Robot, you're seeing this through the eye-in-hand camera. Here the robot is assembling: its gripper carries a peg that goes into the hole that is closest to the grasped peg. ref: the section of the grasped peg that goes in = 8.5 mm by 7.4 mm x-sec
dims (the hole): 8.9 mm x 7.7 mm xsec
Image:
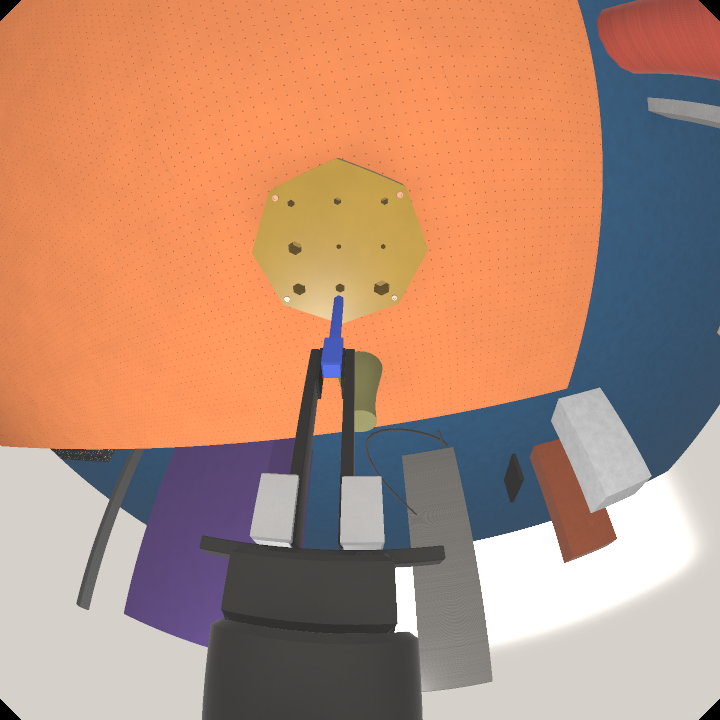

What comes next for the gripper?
It's lined up and straight, so guide it straight in.
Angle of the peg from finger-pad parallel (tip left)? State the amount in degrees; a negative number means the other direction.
0.0
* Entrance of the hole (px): (340, 288)
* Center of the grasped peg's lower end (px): (338, 299)
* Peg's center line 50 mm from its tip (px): (335, 335)
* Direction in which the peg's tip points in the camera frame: [-0.01, -0.64, 0.77]
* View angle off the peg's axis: 28.9°
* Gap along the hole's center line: 21.5 mm
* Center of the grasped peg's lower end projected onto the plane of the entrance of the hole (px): (340, 288)
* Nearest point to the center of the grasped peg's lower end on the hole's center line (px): (338, 299)
